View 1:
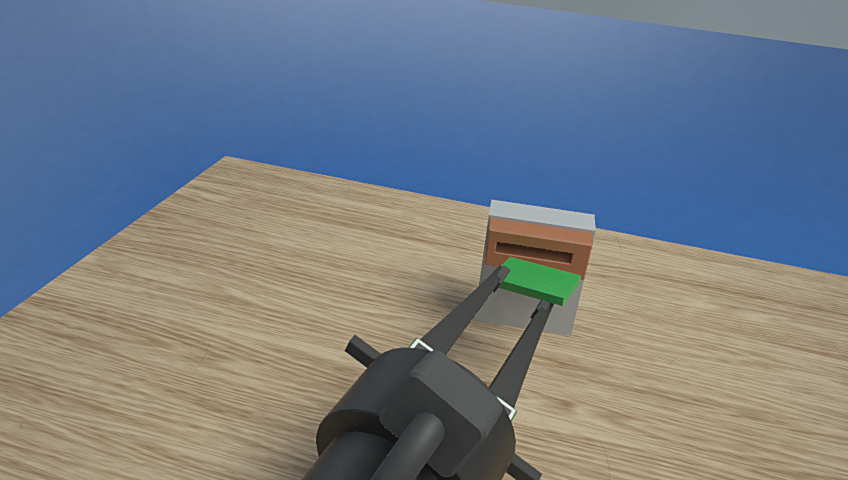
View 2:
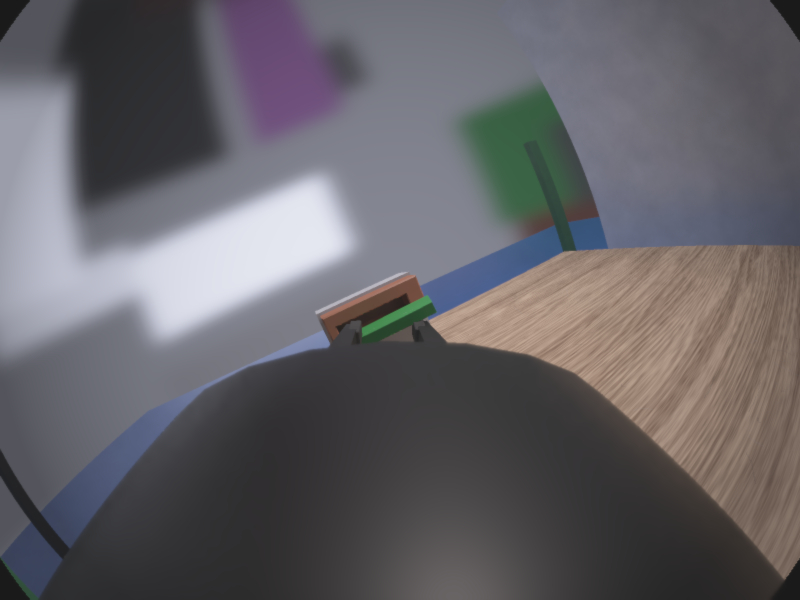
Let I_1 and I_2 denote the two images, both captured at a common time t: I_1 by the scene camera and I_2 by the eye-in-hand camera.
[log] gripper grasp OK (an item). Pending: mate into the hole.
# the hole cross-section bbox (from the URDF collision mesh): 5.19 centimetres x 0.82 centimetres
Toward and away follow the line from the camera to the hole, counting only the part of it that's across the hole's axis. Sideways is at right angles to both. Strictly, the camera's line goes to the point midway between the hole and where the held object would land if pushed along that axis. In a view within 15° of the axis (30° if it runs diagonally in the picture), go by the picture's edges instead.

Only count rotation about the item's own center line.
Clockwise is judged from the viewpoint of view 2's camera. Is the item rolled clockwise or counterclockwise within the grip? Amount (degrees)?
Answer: counterclockwise, 25 degrees

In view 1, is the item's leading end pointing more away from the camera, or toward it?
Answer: away
